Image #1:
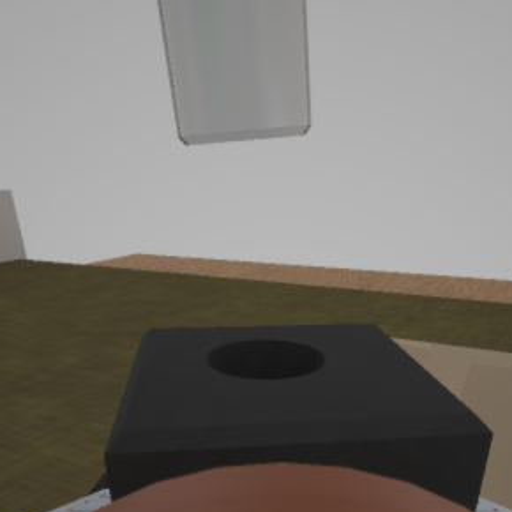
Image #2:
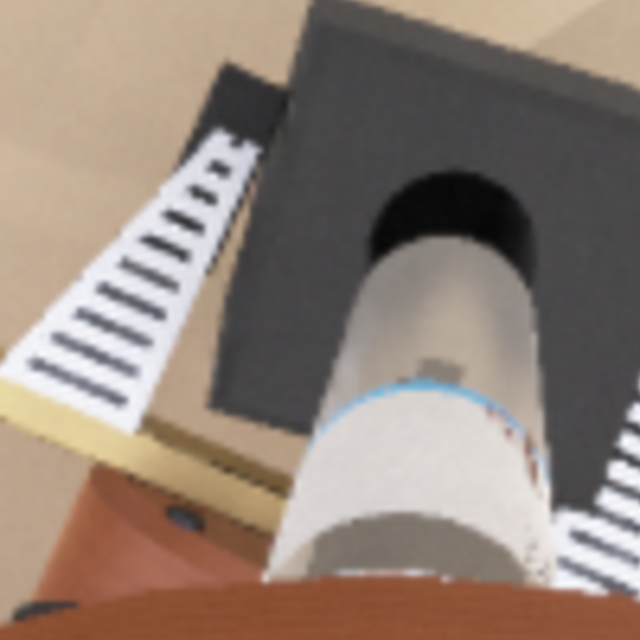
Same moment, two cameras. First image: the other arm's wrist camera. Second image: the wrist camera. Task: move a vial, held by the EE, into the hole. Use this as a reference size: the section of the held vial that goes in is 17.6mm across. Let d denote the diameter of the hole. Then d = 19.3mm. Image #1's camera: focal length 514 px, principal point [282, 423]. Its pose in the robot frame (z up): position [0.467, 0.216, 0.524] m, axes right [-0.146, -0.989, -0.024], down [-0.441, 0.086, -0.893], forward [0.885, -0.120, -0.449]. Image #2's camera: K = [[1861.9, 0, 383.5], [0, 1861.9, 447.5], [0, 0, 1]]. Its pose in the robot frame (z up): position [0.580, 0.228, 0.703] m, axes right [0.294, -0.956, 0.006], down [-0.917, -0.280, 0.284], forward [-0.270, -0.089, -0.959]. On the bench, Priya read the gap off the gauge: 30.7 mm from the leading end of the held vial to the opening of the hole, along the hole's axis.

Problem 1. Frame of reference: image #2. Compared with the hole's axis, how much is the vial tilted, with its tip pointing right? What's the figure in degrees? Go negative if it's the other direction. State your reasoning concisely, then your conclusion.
Tip at [444, 324]
50 mm back along its center line: [424, 487]
If it were straight, that would be at [497, 490]
The difference has a component of 72.1 px left
At about 14.03 px/mm, that's 72.1 / 14.03 = 5.1 mm
Its tail end leans asin(5.1 / 50) = 6° that way, so its tip points right
Answer: 6
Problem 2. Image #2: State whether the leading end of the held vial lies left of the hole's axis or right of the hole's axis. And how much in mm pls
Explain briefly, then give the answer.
Tip at [444, 324], hole at [452, 256]
Gap along the axis ≈ 30.7 mm
Pushed straight in, it lands at [423, 260]
Its miss has a component of 29.0 px left
Scale that way ≈ 8.87 px/mm
Offset = 29.0 / 8.87 = 3.3 mm
Answer: left, 3.3 mm
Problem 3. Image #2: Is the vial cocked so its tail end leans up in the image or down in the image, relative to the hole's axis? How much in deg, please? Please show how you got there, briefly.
Tip at [444, 324]
50 mm back along its center line: [424, 487]
If it were straight, that would be at [497, 490]
The difference has a component of 2.6 px up in the image
At about 13.33 px/mm, that's 2.6 / 13.33 = 0.2 mm
Its tail end leans asin(0.2 / 50) = 0° that way
Answer: 0°
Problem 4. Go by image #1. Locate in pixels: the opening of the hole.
[266, 357]
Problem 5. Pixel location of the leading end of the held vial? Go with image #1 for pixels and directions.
[245, 140]
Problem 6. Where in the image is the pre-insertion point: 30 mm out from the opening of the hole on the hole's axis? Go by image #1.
[267, 147]
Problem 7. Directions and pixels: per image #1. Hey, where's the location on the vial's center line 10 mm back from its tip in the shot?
[236, 47]
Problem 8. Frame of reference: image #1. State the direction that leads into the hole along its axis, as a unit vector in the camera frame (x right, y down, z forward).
[-0.02, 0.89, 0.45]
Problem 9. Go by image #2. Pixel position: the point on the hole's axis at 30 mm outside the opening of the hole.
[477, 318]
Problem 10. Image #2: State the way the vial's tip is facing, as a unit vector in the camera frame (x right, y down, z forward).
[0.06, -0.29, 0.95]
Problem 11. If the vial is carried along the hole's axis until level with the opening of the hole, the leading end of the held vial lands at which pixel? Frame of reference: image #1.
[248, 361]
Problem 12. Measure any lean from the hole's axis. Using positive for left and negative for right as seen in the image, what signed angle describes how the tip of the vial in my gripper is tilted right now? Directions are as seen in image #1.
-6°
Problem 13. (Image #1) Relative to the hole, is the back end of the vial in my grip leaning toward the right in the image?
No
